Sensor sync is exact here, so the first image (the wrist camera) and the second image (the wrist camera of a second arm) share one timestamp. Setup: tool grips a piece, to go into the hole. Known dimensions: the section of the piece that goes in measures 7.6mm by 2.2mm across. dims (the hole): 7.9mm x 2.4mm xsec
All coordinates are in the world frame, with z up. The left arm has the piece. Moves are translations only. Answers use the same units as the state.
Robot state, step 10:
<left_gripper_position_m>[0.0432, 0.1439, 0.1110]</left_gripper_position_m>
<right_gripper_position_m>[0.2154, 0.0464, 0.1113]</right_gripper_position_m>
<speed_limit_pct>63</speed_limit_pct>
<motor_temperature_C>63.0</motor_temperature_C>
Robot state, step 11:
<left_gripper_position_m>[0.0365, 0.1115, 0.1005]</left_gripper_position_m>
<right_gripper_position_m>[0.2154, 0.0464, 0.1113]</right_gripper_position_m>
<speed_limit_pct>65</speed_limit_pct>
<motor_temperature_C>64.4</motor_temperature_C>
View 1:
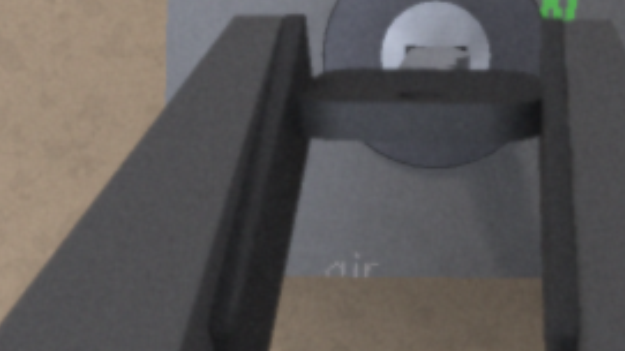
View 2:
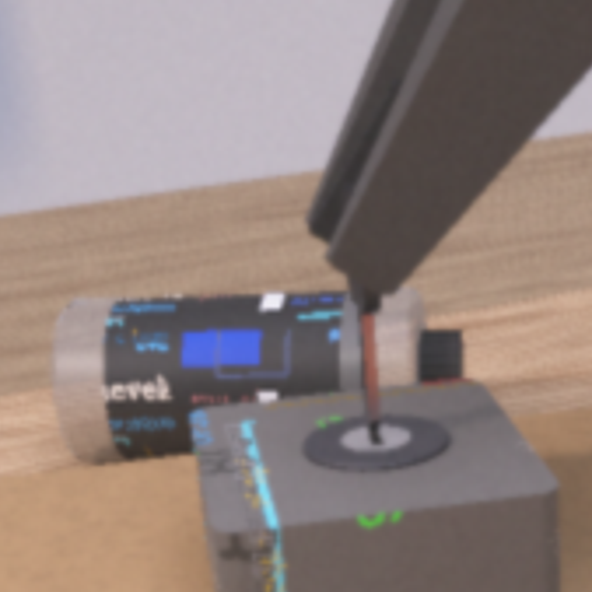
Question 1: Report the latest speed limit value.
65%

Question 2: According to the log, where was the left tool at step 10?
[0.0432, 0.1439, 0.1110]
